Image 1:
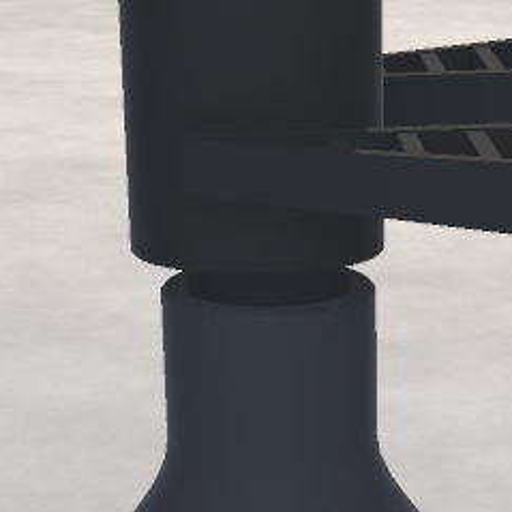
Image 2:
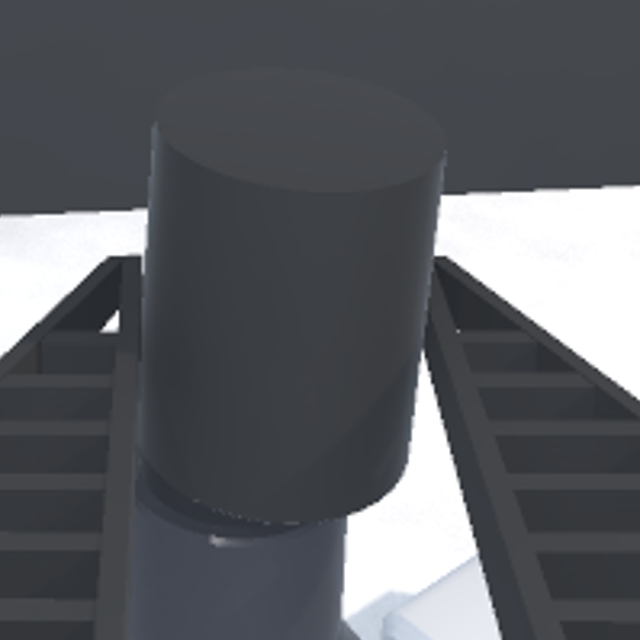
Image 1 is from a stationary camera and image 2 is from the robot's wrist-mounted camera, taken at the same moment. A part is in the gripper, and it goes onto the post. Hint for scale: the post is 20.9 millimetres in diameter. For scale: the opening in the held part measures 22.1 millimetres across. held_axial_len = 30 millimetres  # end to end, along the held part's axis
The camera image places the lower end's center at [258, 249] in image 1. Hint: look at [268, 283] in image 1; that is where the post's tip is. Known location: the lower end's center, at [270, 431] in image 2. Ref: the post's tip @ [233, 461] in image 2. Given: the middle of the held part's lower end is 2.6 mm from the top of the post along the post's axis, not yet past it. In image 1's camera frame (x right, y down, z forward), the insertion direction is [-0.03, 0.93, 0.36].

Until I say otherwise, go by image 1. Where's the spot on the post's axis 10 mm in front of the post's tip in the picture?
[266, 183]

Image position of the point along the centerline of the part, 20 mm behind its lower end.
[252, 43]

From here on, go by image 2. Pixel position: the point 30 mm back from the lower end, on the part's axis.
[299, 128]

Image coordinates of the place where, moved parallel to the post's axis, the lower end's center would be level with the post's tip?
[269, 456]

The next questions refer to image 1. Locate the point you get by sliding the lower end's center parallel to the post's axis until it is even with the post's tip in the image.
[259, 275]

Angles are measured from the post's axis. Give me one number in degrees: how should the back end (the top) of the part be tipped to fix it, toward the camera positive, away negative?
+3°

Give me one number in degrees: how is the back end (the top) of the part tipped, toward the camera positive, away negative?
-3°

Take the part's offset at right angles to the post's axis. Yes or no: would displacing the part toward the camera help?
Yes

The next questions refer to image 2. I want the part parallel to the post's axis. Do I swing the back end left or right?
left

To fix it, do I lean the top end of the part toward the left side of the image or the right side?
Left side

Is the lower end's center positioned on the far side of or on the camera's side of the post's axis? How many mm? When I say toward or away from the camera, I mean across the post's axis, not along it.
far side, 1.0 mm
